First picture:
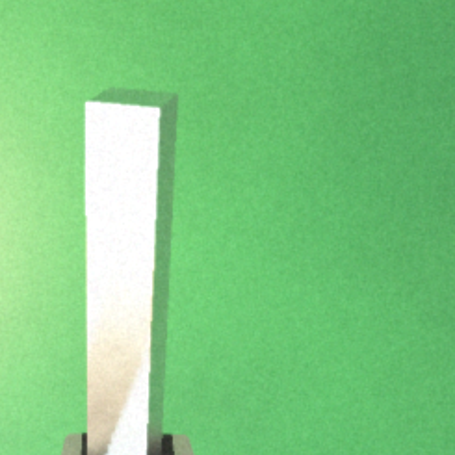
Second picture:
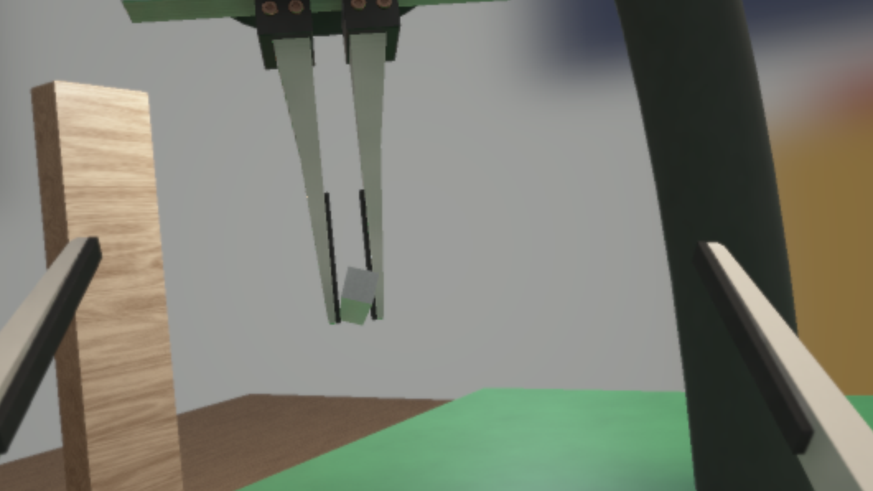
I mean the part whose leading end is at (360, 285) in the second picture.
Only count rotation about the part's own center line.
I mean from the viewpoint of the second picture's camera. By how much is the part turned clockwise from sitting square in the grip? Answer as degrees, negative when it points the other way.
18
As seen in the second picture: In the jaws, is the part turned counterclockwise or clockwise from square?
Clockwise
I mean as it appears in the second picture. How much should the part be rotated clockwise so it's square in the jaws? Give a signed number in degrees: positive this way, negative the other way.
-18
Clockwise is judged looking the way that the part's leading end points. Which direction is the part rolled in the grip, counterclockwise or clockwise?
Counterclockwise
